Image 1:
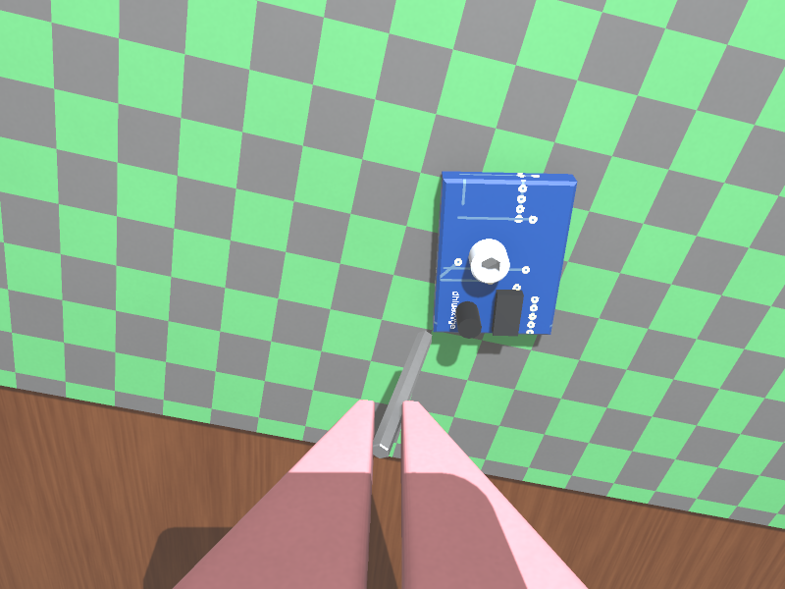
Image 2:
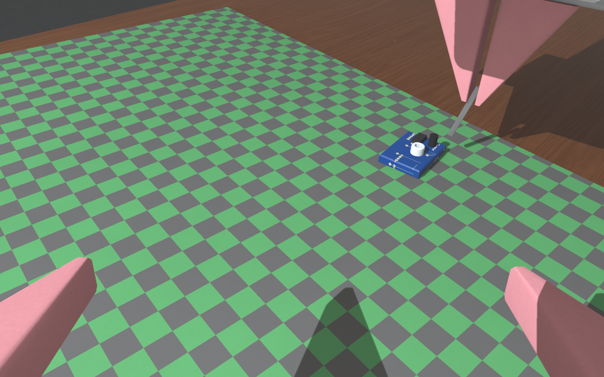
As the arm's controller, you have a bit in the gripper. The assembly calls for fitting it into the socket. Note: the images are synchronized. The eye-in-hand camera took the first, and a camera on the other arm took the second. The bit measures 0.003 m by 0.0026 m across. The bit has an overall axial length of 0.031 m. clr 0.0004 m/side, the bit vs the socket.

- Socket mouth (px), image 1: (490, 267)
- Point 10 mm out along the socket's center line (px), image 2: (421, 129)
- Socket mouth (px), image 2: (418, 145)

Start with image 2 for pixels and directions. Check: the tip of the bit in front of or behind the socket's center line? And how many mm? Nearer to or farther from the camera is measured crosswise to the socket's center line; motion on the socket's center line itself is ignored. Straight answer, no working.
Behind, 7.3 mm

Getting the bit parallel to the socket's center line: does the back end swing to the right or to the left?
Left

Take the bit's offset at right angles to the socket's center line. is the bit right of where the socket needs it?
yes

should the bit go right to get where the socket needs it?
no
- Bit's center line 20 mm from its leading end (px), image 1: (397, 405)
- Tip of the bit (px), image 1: (425, 336)
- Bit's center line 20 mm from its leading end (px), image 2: (468, 104)
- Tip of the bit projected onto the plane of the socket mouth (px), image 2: (447, 144)
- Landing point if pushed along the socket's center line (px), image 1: (424, 319)
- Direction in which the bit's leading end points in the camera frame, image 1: [0.26, -0.50, 0.83]
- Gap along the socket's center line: 6.0 mm
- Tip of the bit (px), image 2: (450, 134)
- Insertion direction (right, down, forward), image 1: [0.02, -0.51, 0.86]
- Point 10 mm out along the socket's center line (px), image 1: (497, 294)

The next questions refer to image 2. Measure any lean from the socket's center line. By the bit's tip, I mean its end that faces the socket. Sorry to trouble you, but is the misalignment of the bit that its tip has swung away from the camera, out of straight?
Yes
